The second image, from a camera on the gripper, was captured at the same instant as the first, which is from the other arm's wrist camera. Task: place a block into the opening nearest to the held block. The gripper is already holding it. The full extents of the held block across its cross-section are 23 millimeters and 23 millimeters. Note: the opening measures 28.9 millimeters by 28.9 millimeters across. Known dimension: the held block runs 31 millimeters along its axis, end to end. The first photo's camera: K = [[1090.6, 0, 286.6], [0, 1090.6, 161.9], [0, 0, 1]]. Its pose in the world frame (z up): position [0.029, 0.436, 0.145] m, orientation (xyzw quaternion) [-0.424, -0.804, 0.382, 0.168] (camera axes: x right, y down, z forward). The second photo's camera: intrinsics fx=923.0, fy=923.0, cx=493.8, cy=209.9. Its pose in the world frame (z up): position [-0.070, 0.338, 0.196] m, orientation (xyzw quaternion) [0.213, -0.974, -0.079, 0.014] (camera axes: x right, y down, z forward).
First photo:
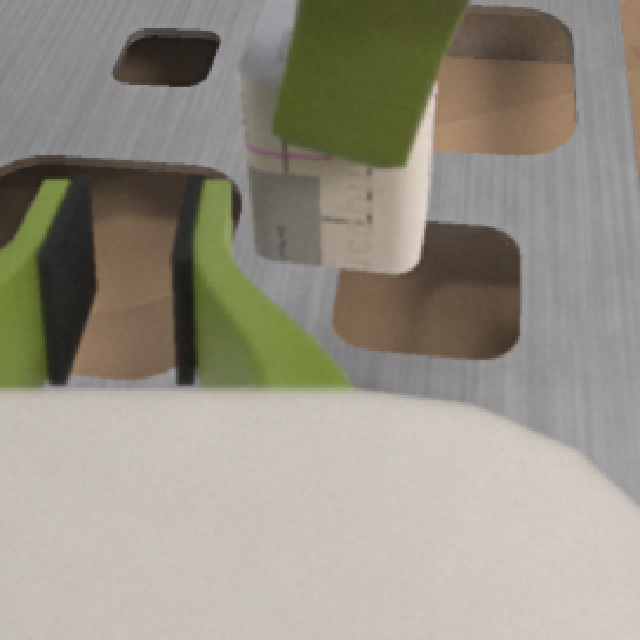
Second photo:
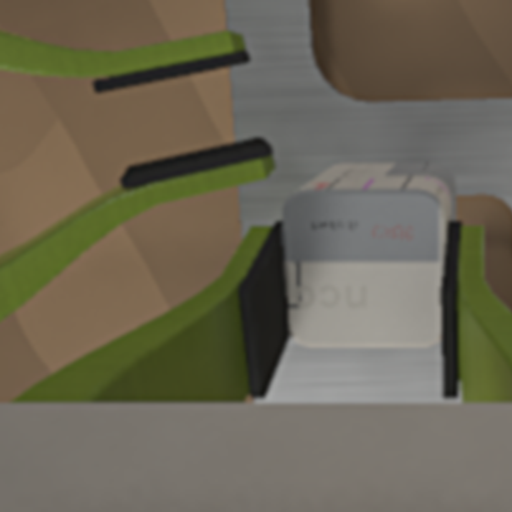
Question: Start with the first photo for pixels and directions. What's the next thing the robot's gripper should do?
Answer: Move the block 13 mm to the right and 7 mm away from the viewer. Then push it straight in.
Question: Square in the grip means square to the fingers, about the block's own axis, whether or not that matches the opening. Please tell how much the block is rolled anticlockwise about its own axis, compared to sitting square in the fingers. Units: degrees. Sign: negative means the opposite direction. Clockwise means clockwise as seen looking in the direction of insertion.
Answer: 0
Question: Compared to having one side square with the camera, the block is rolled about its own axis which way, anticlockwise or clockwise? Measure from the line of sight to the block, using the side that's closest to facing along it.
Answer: Clockwise
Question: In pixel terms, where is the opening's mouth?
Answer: [428, 284]
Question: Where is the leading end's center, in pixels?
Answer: [344, 211]
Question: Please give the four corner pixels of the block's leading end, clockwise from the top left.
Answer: [284, 155], [428, 169], [413, 276], [252, 258]
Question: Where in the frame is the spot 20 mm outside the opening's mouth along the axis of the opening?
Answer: [432, 191]
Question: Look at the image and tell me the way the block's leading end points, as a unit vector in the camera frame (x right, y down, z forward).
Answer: [0.04, 0.76, 0.65]
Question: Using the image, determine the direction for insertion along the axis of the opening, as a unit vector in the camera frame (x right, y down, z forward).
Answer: [0.05, 0.76, 0.65]
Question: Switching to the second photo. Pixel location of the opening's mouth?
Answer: [446, 267]
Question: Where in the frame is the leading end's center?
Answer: [390, 229]
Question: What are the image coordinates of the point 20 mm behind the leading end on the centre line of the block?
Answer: [374, 253]
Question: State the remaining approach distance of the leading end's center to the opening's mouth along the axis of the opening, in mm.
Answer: 22 mm
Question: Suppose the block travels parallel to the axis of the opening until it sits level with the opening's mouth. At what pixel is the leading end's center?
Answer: [403, 208]
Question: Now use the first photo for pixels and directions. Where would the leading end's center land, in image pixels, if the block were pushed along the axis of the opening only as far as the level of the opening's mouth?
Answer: [347, 315]
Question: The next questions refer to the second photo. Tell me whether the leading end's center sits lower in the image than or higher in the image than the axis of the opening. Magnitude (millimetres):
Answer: 12 mm higher
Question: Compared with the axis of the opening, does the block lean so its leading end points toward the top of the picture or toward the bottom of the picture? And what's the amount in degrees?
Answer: 1 deg up
